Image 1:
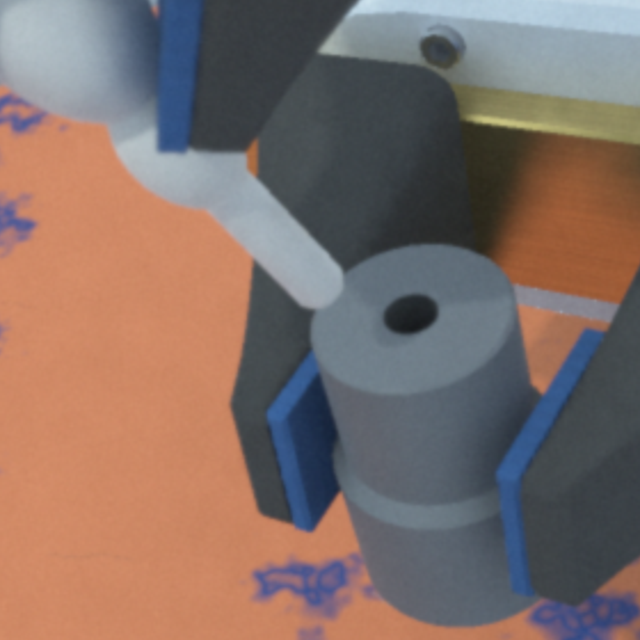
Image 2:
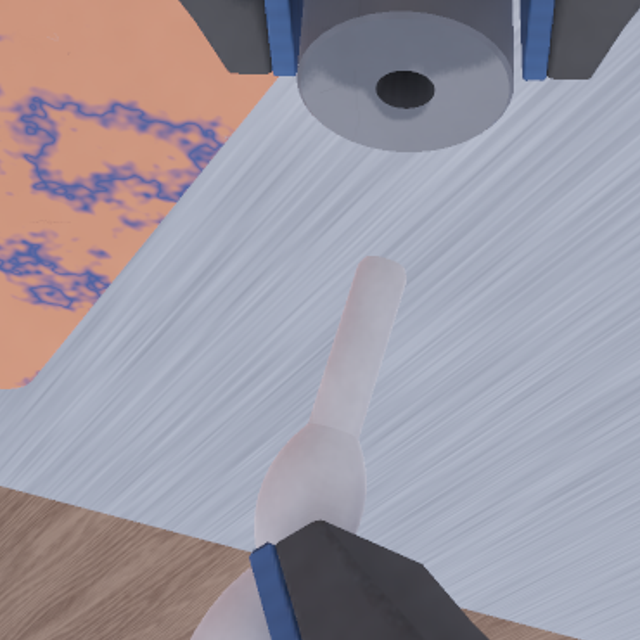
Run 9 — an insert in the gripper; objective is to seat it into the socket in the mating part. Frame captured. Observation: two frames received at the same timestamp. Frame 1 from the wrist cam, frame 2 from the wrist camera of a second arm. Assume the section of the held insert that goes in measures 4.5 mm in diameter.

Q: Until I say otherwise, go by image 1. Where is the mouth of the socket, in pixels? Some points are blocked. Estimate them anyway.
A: [410, 314]

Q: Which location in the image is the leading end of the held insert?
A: [324, 290]

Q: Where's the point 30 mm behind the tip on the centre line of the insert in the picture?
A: [114, 74]

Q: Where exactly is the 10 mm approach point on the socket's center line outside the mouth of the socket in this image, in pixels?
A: [391, 235]

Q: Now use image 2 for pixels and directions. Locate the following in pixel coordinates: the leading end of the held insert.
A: [384, 264]

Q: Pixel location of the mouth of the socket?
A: [405, 89]

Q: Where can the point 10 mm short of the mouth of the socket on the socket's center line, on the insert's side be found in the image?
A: [401, 184]

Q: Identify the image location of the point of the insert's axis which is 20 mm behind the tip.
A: [317, 482]

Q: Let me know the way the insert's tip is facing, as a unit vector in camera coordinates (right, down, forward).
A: [0.27, -0.92, 0.26]

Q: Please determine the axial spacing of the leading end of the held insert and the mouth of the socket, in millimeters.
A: 12.1 mm

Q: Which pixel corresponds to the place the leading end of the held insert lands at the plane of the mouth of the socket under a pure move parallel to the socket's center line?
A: [389, 153]

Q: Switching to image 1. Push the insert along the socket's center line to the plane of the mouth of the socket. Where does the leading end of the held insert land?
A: [351, 383]

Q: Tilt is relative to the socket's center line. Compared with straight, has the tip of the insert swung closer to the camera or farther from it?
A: farther

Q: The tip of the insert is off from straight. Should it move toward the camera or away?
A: toward

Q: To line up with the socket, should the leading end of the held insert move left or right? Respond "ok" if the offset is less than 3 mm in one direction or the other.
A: Right

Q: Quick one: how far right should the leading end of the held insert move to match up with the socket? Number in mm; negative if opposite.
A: +6.7

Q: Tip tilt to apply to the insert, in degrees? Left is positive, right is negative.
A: +20°

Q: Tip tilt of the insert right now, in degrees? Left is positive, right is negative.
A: -20°

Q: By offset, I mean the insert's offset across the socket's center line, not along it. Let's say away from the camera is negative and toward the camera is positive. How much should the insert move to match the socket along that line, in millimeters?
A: -6.5 mm

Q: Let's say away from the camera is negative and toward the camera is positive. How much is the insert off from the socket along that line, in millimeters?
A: +6.5 mm

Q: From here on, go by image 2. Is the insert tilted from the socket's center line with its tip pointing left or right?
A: Right

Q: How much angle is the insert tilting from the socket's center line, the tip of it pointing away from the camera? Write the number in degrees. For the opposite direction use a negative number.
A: -15

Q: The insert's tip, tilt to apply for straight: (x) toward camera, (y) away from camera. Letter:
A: y
